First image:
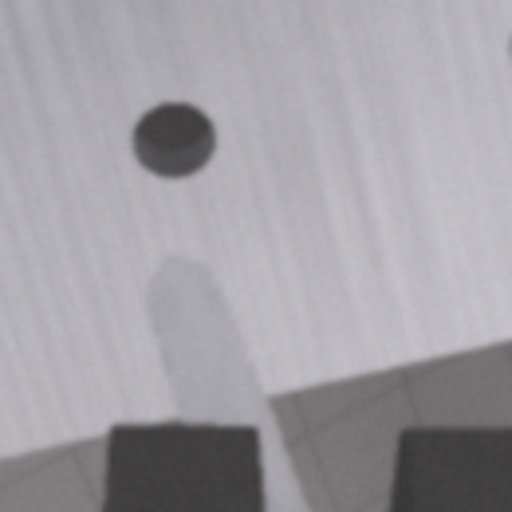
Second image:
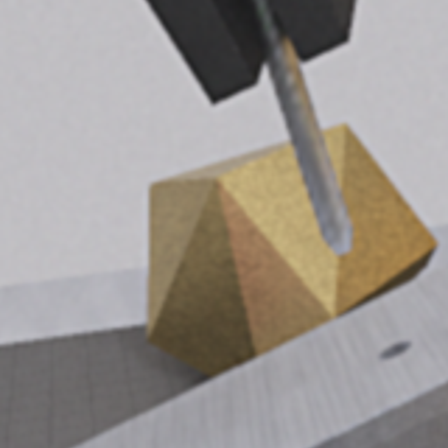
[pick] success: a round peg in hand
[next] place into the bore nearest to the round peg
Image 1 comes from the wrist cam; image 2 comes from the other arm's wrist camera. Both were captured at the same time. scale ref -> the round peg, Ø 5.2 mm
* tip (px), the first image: (175, 272)
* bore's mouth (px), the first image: (174, 140)
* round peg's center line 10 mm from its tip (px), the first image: (204, 351)
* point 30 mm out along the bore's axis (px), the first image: (190, 351)
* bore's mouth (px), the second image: (395, 350)
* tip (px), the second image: (343, 250)
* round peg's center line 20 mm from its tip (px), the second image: (306, 136)
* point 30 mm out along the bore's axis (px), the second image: (318, 192)
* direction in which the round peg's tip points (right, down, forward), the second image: [0.31, 0.89, 0.35]
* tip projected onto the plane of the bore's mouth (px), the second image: (392, 351)
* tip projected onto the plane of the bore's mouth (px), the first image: (166, 142)

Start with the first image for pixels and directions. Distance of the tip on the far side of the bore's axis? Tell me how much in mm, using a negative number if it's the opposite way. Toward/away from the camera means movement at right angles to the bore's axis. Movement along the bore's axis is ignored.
0

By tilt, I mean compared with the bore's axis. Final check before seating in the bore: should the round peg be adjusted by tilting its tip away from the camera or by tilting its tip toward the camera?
It should be adjusted by tilting its tip 2° away from the camera.

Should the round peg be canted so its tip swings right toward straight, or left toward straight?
Right
